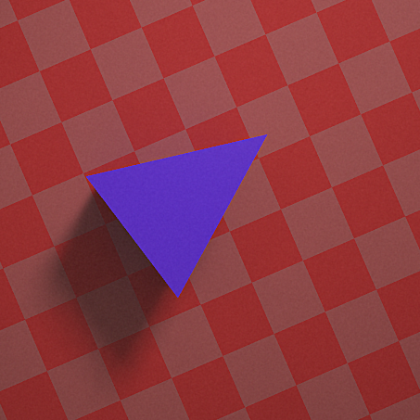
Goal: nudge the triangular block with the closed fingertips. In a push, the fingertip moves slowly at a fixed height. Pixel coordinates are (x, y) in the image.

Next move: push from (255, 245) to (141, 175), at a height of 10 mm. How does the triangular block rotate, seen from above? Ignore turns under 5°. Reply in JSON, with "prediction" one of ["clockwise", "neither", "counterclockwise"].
{"prediction": "counterclockwise"}
